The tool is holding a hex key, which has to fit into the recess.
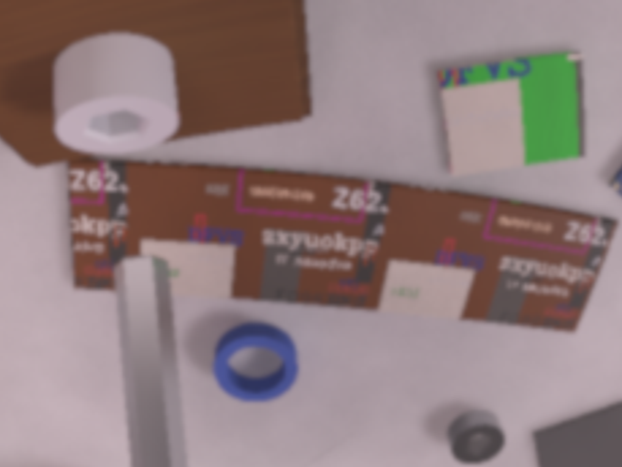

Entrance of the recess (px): (116, 127)
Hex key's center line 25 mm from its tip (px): (155, 425)
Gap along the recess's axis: 20 mm
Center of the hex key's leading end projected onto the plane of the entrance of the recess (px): (131, 144)
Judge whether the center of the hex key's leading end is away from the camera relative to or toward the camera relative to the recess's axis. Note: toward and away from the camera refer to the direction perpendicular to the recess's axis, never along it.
Away
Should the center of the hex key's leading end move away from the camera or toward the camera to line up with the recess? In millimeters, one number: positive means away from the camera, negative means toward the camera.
-6
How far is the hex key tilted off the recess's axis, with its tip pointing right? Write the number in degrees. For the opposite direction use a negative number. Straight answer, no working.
0
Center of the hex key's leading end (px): (140, 261)
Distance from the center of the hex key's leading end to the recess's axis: 7 mm
